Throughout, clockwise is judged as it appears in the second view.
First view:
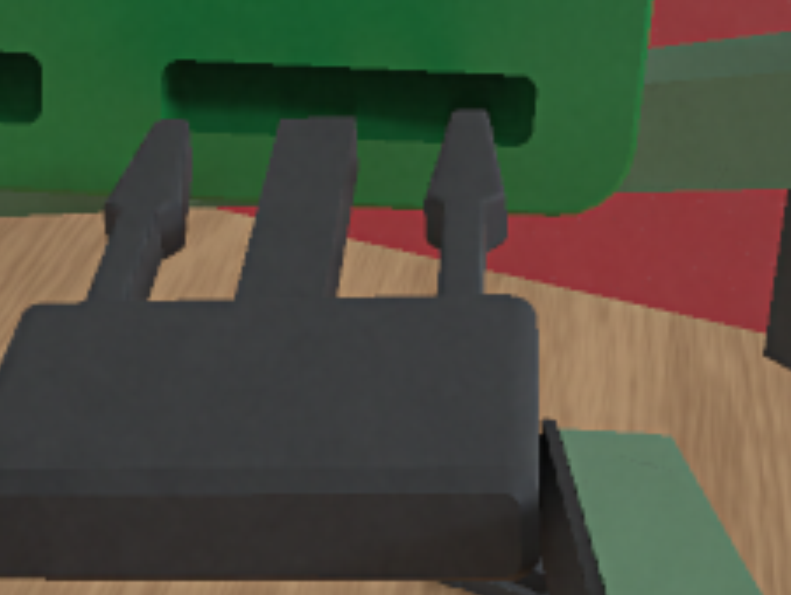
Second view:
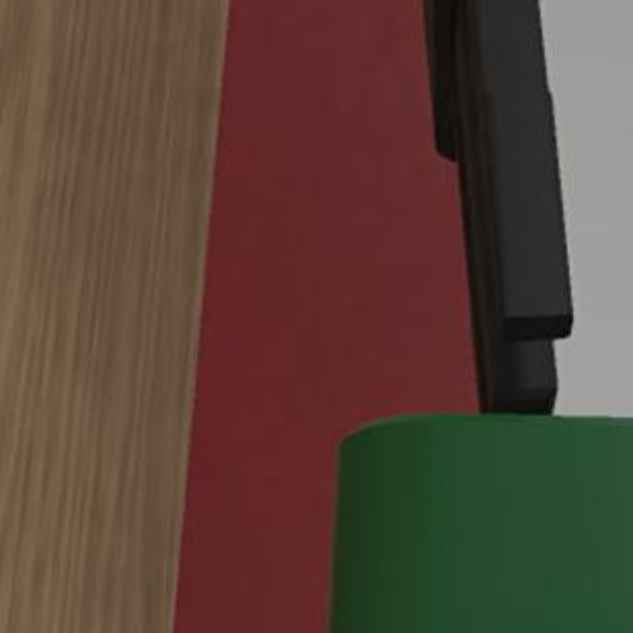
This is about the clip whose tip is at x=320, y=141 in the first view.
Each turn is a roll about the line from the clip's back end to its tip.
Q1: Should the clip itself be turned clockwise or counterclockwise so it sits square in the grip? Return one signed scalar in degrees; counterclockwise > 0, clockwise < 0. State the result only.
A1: 7
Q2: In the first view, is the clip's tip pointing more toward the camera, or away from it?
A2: Away
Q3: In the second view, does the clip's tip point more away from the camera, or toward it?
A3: Toward
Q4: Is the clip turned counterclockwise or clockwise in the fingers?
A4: Clockwise
